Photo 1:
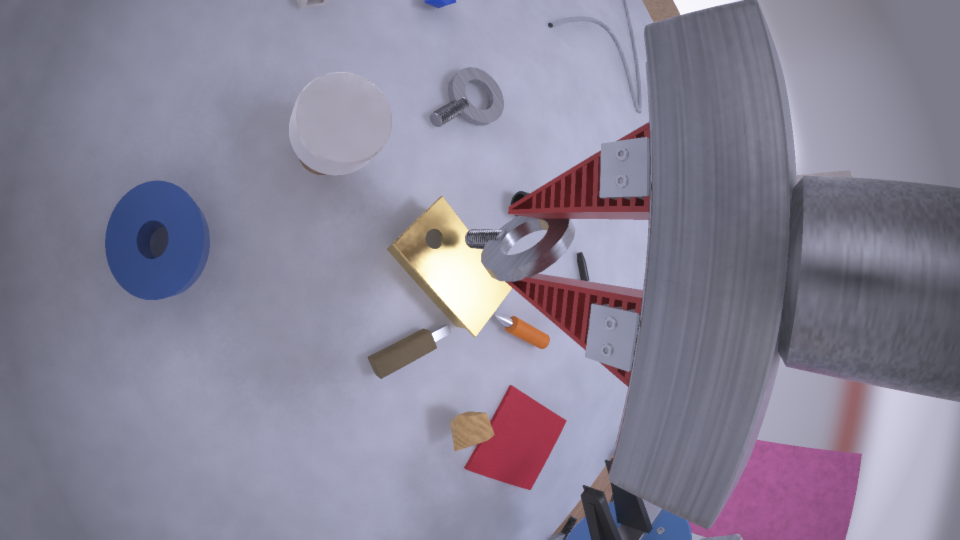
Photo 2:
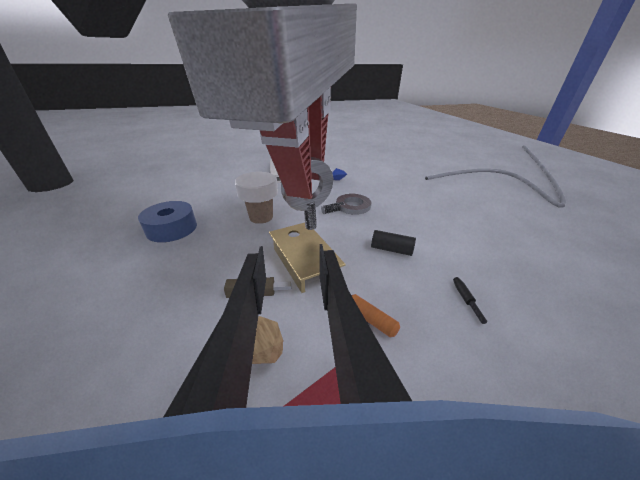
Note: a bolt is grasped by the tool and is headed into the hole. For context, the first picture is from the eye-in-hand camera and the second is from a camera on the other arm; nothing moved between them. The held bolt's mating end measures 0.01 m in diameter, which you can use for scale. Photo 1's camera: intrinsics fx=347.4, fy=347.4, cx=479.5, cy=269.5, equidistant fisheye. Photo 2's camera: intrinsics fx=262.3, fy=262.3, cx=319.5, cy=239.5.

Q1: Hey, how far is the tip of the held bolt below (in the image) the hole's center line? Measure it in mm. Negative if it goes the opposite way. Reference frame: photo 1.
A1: 2.9
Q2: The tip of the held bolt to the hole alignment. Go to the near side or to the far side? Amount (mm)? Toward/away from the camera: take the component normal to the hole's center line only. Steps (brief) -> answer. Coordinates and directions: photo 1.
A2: Photo 1: leading end at (472,238), hole at (434,238)
Photo 2: leading end at (311,226), hole at (293,233)
Let g be the gap along the axis, d the offset away from photo 1's camera, and s the offset downward in photo 1
s ≈ 2.9 mm
In photo 1 it looks 18.7 mm out along the axis: 0.49 g + 0.87 d - 0.01 s = 18.7
In photo 2 it looks 5.1 mm out along the axis: 0.83 g - 0.12 d - 0.55 s = 5.1
Solving: g = 10.3 mm, d = 15.7 mm
So: Near side, 15.7 mm
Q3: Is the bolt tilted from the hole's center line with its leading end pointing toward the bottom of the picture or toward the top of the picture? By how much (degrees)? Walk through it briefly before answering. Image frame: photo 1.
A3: Leading end at (472,238)
50 mm back along its center line: (545,243)
If it were straight, that would be at (546,228)
The difference has a component of 14.4 px toward the bottom of the picture
At about 2.56 px/mm, that's 14.4 / 2.56 = 5.6 mm
Its tail end leans asin(5.6 / 50) = 6° that way, so its leading end points toward the top of the picture
So: Up, 6°
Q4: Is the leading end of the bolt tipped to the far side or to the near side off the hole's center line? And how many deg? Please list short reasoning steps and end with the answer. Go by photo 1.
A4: If it were straight, the bolt would be seen about 36° from end-on
It's seen about 34° from end-on
Its tail end leans 36 - 34 = 2° to the near side, so its leading end points to the far side
So: Far side, 2°
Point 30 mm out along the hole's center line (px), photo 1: (468,232)
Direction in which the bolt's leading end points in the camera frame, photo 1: [-0.58, -0.10, 0.81]
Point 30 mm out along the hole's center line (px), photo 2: (292,203)
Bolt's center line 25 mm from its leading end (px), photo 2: (309,201)
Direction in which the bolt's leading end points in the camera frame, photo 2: [0.04, 0.74, 0.67]
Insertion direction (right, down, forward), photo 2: [-0.01, 0.81, 0.58]
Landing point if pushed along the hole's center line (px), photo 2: (311,236)
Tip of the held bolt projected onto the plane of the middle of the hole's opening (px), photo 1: (461,240)
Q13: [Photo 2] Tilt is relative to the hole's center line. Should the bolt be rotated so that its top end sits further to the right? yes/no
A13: yes
